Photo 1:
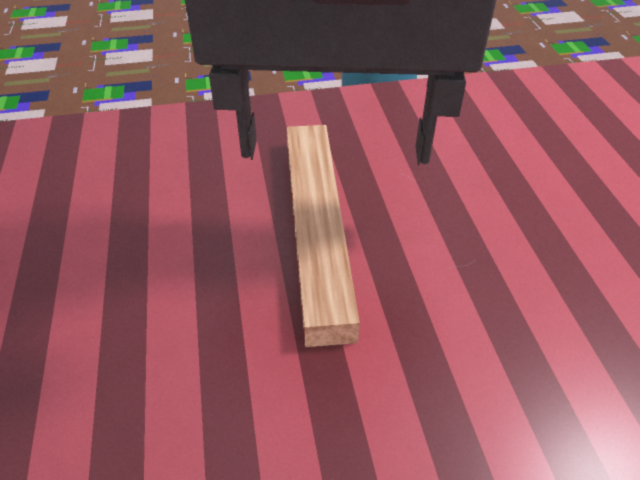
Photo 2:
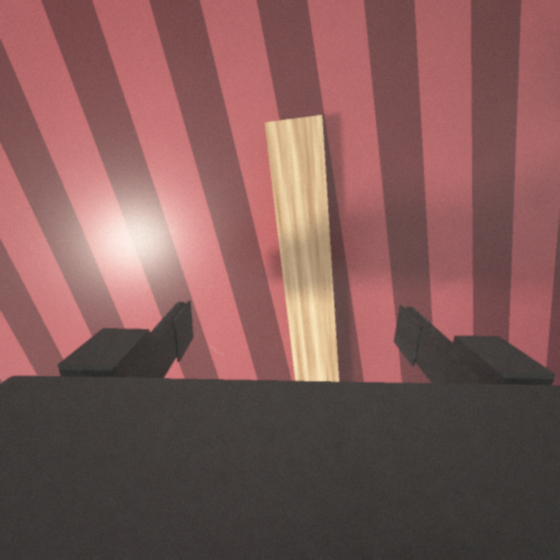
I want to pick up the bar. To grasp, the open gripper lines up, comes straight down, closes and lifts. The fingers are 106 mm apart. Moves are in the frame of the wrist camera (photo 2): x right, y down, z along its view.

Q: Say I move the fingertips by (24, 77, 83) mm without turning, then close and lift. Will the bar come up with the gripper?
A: Yes.

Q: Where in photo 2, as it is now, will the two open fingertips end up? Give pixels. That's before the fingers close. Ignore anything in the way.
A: (254, 400) and (384, 403)

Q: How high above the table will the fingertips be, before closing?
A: 14 mm

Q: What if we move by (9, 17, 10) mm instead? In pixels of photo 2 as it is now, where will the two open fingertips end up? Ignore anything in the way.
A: (215, 347) and (405, 351)

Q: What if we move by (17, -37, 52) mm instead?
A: (239, 255) and (389, 259)

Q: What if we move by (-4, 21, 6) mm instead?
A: (188, 355) and (384, 359)

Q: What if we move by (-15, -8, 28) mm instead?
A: (181, 299) and (352, 303)

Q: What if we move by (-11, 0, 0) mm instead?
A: (170, 319) and (374, 323)

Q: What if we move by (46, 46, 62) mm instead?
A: (280, 370) and (424, 373)

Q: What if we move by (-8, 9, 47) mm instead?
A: (201, 322) and (356, 325)

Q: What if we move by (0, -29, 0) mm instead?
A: (192, 263) and (396, 268)
